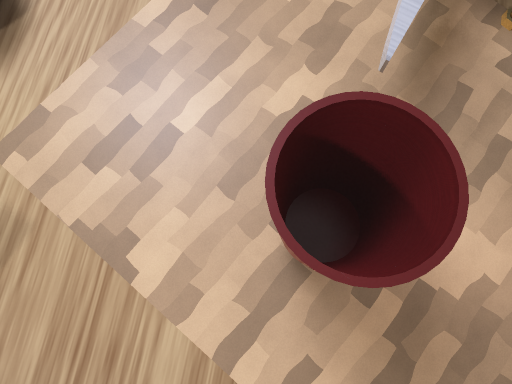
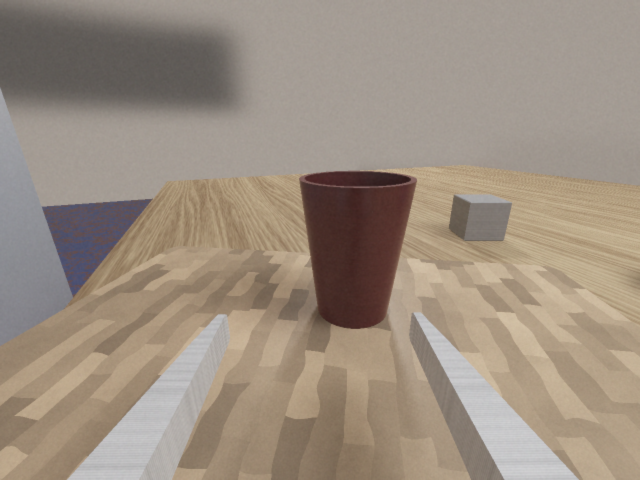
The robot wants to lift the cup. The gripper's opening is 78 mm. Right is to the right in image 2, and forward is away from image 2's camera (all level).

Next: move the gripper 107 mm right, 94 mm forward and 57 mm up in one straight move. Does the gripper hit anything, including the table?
Yes

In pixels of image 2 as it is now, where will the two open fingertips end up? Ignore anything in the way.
(421, 164) and (538, 163)
